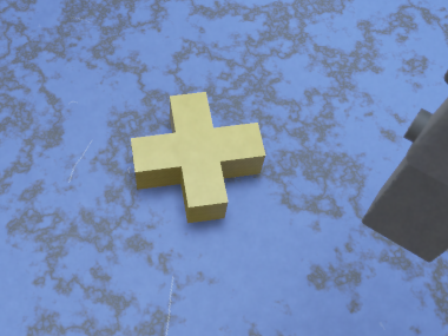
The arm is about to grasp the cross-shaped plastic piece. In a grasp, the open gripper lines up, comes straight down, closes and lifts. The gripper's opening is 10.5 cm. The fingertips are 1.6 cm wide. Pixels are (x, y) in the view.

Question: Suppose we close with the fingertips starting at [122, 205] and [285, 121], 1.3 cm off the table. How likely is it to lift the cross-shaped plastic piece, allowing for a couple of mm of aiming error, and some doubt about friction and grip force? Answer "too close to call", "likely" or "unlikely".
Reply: likely
